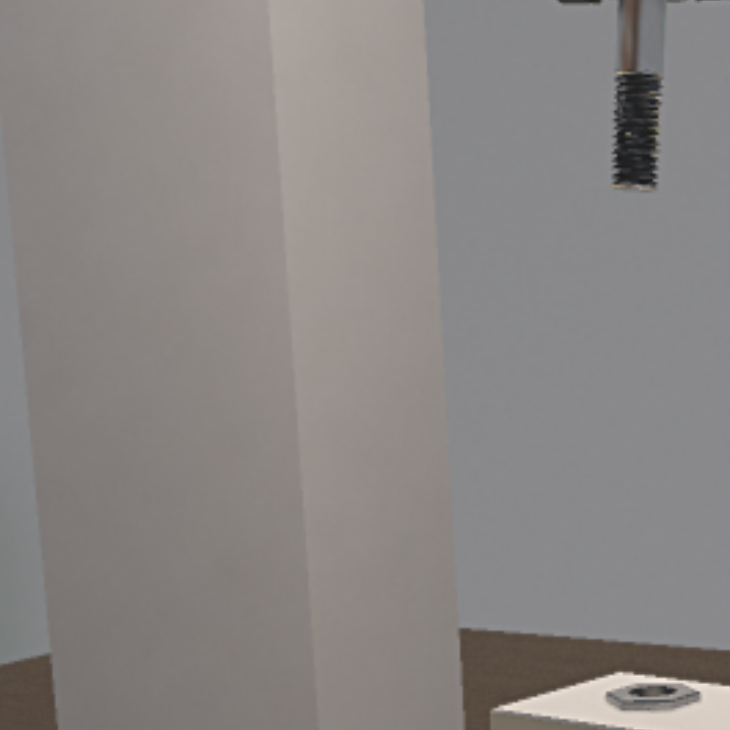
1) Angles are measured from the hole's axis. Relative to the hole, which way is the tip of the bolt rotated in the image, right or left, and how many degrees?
Left, 5 degrees
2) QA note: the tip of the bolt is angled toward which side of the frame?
Left
